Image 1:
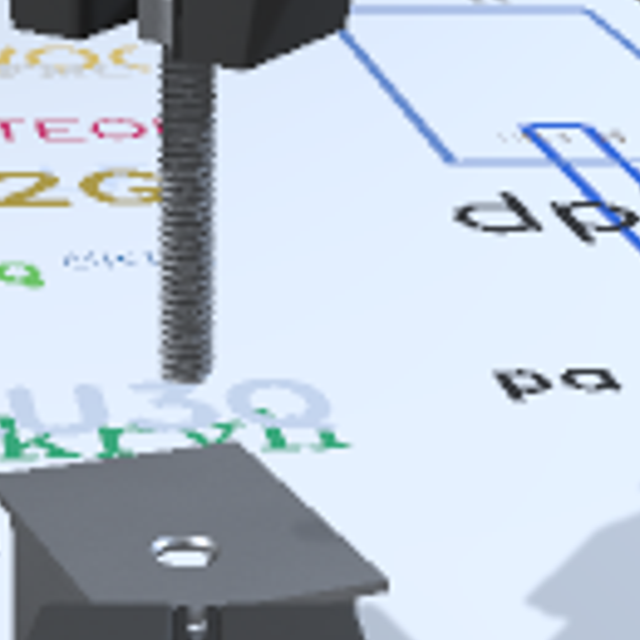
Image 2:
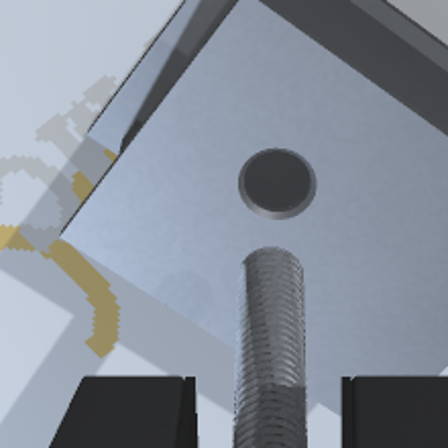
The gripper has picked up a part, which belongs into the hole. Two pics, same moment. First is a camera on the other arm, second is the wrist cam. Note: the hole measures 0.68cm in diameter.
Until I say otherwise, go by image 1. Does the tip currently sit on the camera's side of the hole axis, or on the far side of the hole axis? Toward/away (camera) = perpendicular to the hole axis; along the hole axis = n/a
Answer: camera's side

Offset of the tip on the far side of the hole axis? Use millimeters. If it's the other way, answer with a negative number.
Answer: -1.1

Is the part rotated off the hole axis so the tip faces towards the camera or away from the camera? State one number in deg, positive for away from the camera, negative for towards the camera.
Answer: -0.7

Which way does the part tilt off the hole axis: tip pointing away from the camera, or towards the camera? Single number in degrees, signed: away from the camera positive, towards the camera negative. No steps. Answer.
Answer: -0.7

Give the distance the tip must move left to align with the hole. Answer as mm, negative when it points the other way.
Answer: -0.6
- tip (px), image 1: [186, 375]
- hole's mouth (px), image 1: [186, 550]
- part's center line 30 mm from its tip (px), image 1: [187, 97]
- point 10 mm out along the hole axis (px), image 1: [188, 468]
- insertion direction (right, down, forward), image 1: [-0.04, 0.88, 0.47]
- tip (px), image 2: [271, 274]
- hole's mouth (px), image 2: [277, 184]
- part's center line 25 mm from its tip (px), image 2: [270, 423]
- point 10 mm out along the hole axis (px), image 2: [274, 229]
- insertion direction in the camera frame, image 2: [0.00, -0.54, 0.84]
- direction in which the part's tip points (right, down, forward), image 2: [-0.02, -0.54, 0.84]
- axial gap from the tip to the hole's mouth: 21.3 mm
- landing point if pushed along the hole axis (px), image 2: [276, 173]
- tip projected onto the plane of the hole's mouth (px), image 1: [180, 555]
